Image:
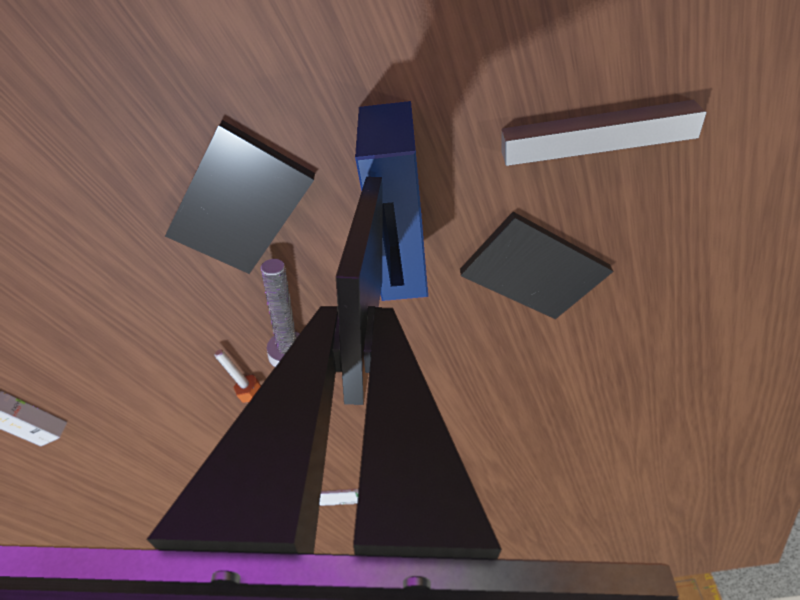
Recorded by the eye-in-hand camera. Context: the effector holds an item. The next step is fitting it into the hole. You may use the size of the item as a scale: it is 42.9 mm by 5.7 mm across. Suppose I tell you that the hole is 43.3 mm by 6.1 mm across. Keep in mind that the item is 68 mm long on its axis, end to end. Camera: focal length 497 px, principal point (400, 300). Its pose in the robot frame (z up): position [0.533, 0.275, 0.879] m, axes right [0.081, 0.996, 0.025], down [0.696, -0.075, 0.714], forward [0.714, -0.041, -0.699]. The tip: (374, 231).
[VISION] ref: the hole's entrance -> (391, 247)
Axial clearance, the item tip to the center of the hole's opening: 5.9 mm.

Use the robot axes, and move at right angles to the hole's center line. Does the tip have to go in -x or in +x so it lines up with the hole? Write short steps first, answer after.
Move right ≈ 6.6 mm, along [0.10, 0.99, 0.00]
Move away from the camera ≈ 12.6 mm, along [0.99, -0.10, 0.00]
x: 6.6 × 0.1 + 12.6 × 0.99 = 13.1 mm
So: +x
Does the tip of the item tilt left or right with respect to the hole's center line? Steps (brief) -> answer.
Tip at (374, 231)
50 mm back along its center line: (358, 308)
If it were straight, that would be at (373, 333)
The difference has a component of 13.5 px left
At about 3.35 px/mm, that's 13.5 / 3.35 = 4.0 mm
Its rear end leans asin(4.0 / 50) = 5° that way, so its tip points right
So: right
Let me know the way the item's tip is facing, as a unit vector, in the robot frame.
[0.21, 0.06, -0.98]
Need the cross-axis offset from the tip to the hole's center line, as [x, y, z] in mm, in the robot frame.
[13.2, 5.3, 0.0]
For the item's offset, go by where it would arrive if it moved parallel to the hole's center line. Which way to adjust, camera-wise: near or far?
Far.
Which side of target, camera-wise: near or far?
Near.
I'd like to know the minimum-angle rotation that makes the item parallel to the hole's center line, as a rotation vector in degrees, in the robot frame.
[-3, 12, 0]
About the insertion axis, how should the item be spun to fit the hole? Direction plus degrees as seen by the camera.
CCW 7°
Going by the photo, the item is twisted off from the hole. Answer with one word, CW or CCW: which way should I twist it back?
CCW
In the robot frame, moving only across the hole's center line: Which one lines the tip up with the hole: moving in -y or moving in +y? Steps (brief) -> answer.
Move right ≈ 6.6 mm, along [0.10, 0.99, 0.00]
Move away from the camera ≈ 12.6 mm, along [0.99, -0.10, 0.00]
y: 6.6 × 0.99 + 12.6 × -0.1 = 5.3 mm
So: +y
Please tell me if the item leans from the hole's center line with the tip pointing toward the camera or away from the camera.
away
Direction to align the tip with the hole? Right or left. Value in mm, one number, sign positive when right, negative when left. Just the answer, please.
6.6
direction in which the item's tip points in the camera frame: [0.05, -0.56, 0.83]
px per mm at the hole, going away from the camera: 1.9
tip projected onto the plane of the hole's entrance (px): (375, 222)
